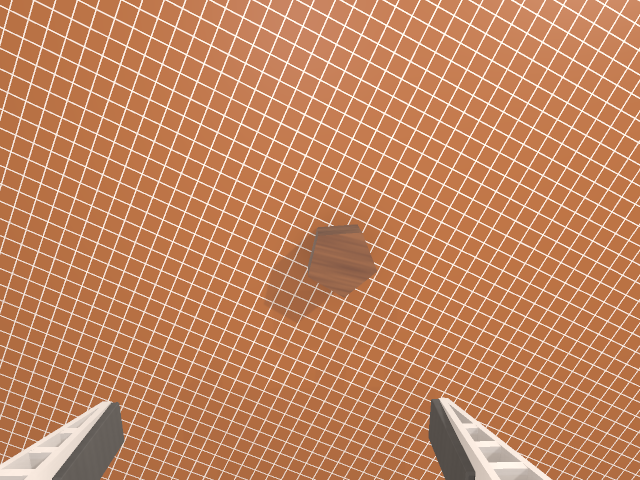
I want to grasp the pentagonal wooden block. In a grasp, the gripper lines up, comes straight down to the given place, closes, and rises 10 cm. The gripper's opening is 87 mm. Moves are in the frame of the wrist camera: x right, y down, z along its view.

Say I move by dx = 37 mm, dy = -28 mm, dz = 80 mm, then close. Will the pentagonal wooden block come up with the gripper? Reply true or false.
false

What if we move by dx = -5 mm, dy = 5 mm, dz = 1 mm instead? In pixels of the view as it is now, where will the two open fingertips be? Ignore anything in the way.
(106, 436) and (411, 432)

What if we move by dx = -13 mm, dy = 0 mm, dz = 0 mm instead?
(77, 420) and (384, 417)

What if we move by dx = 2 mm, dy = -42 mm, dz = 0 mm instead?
(128, 272) and (434, 271)

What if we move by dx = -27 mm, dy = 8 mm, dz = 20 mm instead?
(72, 416) and (333, 413)

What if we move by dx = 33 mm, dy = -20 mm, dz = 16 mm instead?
(249, 335) and (514, 333)

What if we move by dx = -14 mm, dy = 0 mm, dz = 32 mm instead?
(128, 380) and (366, 377)

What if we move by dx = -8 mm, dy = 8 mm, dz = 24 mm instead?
(136, 411) and (388, 408)
